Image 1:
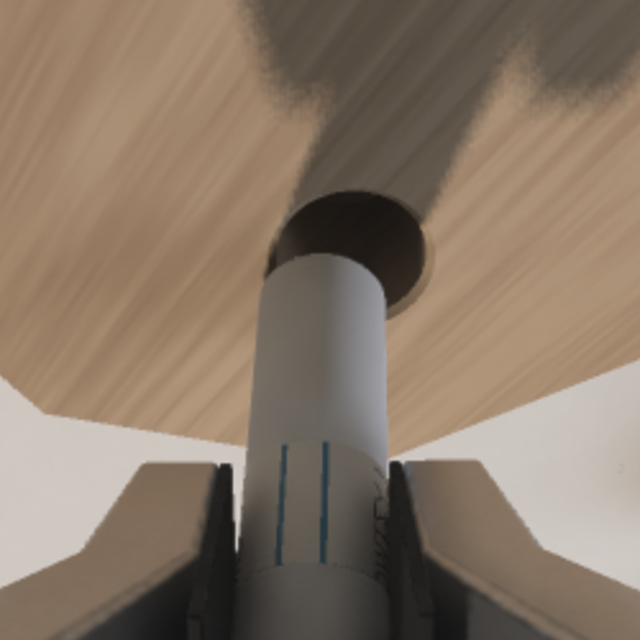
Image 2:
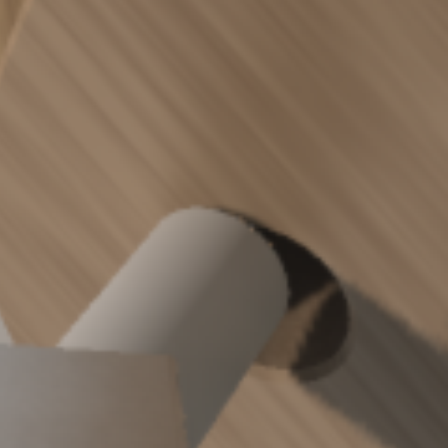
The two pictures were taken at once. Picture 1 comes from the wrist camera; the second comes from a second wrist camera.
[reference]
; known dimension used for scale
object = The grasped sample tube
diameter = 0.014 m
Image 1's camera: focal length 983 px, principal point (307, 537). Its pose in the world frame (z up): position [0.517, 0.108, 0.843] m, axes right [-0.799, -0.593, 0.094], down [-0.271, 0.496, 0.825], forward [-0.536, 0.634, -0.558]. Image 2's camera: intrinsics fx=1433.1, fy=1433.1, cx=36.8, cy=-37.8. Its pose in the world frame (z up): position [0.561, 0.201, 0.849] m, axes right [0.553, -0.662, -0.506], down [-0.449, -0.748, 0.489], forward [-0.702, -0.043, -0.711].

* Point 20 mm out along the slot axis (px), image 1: (357, 391)
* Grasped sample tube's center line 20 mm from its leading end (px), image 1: (317, 437)
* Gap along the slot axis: 0.7 mm
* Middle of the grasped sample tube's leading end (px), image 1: (322, 298)
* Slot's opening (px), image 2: (260, 305)
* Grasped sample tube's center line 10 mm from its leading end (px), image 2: (174, 330)
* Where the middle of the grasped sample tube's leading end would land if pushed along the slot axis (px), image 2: (223, 263)
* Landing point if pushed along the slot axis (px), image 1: (322, 294)
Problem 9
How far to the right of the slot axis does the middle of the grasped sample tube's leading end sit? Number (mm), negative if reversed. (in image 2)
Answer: -4.7
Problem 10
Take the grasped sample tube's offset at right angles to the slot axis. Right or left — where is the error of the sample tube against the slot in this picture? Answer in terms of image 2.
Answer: Left
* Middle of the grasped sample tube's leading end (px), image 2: (221, 268)
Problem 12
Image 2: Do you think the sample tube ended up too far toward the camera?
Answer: Yes
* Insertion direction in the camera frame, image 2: [0.44, -0.43, 0.79]
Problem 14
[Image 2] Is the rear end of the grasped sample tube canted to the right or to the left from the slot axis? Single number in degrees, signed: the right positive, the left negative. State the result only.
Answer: -5
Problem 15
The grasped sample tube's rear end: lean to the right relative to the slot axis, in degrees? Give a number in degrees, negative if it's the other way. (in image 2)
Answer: -5
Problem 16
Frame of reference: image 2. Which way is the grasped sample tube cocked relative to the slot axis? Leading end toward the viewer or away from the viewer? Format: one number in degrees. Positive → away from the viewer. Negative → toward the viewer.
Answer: 1
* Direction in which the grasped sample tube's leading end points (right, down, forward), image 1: [0.03, -0.83, 0.55]
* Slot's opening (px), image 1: (351, 262)
